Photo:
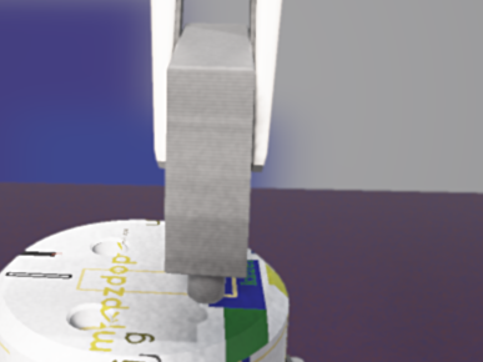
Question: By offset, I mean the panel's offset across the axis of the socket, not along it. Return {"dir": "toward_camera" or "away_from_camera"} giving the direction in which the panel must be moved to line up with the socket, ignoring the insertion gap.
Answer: {"dir": "toward_camera"}
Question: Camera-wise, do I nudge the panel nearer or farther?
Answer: nearer
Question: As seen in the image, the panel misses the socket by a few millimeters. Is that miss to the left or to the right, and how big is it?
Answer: To the right, 18 mm
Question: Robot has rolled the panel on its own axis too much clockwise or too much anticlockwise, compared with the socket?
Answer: clockwise
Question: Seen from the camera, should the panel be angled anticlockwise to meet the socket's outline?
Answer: Yes
